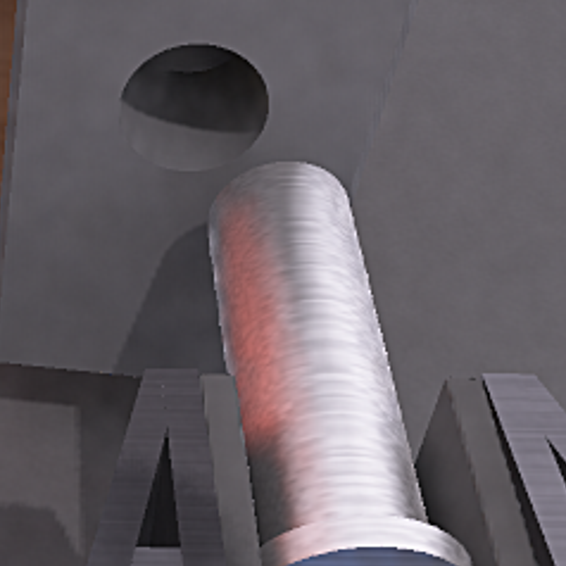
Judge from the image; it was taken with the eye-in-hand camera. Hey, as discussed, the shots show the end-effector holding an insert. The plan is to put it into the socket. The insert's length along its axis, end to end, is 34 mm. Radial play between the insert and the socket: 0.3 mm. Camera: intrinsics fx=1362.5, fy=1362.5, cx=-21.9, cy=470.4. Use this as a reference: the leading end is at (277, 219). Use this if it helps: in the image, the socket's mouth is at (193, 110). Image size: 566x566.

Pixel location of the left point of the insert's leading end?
(207, 228)
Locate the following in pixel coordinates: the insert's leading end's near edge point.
(276, 162)
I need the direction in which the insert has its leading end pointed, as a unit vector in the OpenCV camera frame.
[0.02, -0.75, 0.66]
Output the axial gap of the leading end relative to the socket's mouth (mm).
5.0 mm
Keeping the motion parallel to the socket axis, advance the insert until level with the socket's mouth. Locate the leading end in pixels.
(274, 175)
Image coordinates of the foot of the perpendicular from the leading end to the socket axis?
(194, 153)
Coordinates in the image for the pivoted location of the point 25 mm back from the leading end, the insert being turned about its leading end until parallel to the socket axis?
(300, 493)
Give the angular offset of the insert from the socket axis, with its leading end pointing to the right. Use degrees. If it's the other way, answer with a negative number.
-4
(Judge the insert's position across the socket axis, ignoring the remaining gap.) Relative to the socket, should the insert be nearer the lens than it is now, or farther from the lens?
Nearer
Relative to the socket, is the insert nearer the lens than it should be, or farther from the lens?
Farther
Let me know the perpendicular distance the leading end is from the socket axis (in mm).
8.1 mm
